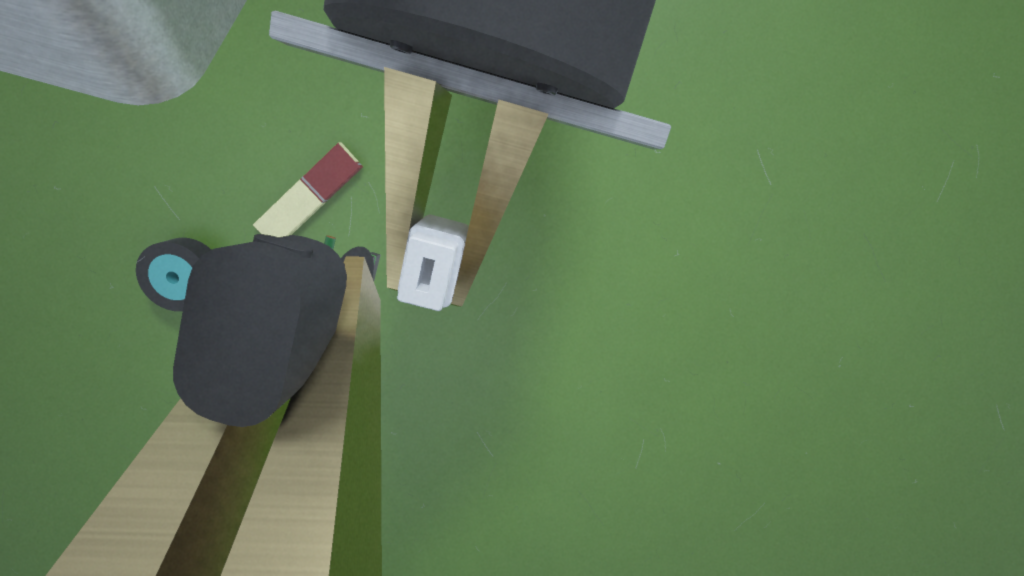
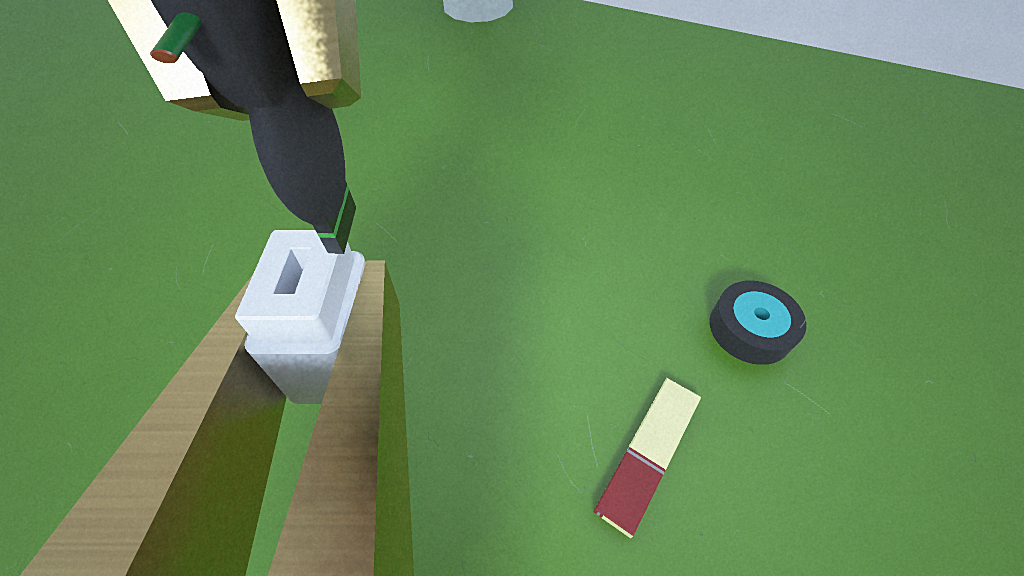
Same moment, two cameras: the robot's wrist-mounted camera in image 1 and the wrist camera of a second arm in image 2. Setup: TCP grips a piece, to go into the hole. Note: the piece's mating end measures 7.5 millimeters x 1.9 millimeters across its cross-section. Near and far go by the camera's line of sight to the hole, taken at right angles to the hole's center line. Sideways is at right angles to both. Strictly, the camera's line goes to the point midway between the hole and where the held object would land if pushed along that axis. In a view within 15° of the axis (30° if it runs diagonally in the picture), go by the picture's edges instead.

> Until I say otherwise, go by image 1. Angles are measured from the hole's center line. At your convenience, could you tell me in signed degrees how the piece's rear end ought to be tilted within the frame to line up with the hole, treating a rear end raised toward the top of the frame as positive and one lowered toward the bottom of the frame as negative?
-7°
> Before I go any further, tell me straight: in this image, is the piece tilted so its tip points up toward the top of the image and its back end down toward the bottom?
No
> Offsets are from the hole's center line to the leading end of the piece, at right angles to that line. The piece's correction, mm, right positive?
9.6 mm
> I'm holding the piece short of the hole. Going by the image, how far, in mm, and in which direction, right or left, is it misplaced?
9.6 mm, left
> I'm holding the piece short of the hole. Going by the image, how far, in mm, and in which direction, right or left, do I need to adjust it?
9.6 mm, right
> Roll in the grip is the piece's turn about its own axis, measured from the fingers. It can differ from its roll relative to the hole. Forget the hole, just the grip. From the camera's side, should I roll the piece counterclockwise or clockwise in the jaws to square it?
counterclockwise
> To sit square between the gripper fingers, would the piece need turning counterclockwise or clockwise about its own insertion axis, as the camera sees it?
Counterclockwise
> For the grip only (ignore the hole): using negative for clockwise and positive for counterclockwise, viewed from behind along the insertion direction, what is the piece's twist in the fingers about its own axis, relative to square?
-15°
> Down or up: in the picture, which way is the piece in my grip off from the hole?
up
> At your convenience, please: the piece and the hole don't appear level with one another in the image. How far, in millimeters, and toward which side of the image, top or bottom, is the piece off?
Toward the top, 4.3 mm
